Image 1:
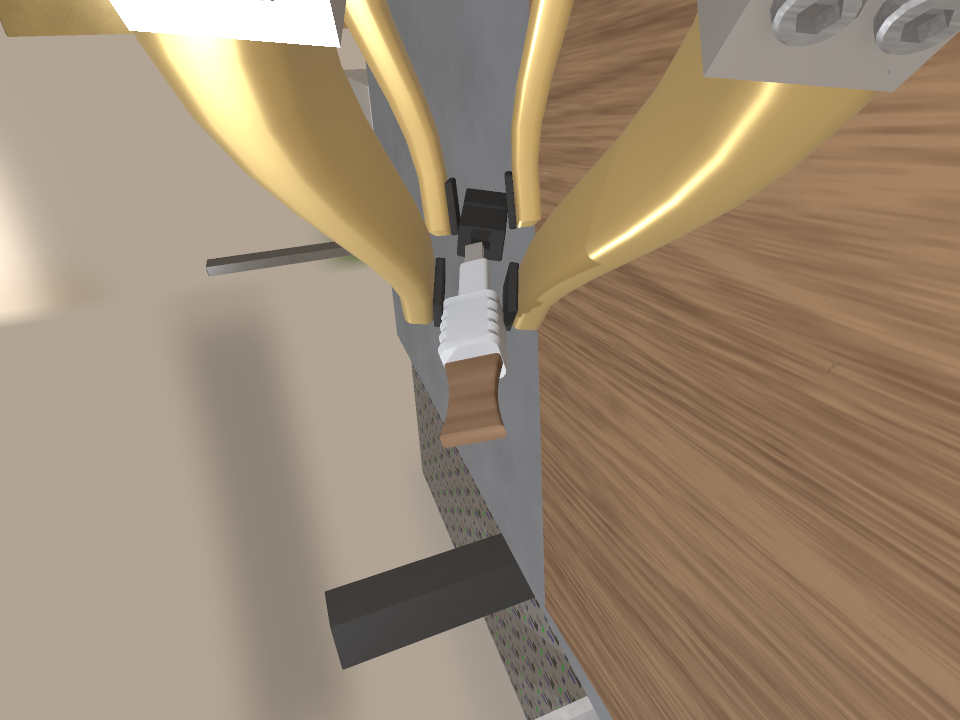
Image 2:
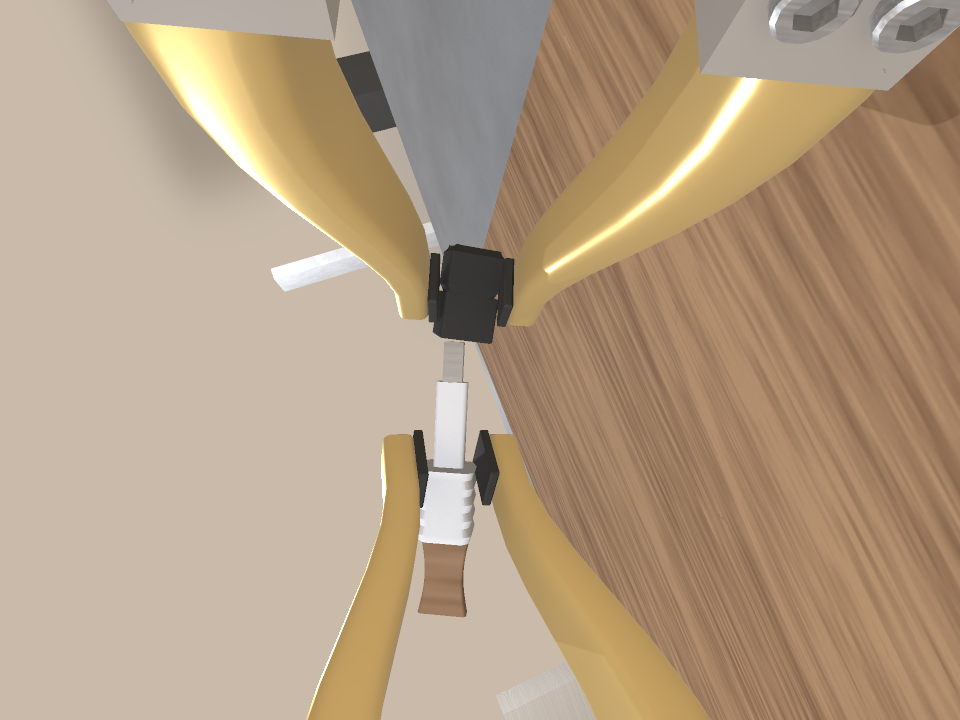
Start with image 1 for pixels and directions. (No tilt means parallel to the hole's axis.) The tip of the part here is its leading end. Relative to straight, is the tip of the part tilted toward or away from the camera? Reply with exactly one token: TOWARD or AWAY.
AWAY
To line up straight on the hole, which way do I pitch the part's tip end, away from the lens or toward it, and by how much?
Toward the lens, 5°
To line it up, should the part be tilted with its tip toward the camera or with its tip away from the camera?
Tilt it 5° with its tip toward the camera.
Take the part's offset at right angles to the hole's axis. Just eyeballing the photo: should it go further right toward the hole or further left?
It should go further right.
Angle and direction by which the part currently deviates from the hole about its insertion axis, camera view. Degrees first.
21° counterclockwise
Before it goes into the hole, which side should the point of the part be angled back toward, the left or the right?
It should be angled back toward the right.
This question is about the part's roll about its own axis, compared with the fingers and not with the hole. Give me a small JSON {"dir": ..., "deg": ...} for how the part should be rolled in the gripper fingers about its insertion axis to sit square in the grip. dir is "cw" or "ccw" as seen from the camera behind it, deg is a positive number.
{"dir": "cw", "deg": 19}
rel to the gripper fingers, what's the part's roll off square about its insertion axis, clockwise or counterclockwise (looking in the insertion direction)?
counterclockwise
